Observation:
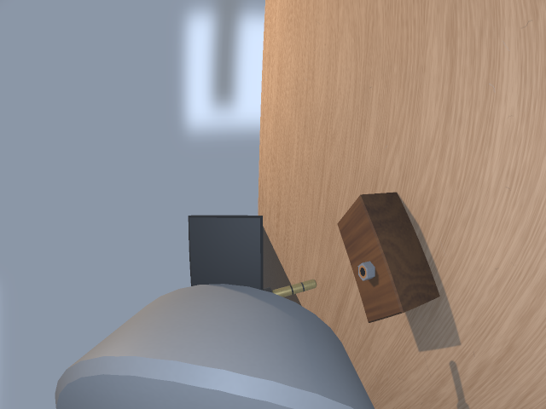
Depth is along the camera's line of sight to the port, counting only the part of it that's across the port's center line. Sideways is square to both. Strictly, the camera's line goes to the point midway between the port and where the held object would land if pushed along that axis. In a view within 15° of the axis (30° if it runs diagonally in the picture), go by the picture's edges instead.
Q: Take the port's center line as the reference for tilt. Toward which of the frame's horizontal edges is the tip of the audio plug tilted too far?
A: Toward the top edge
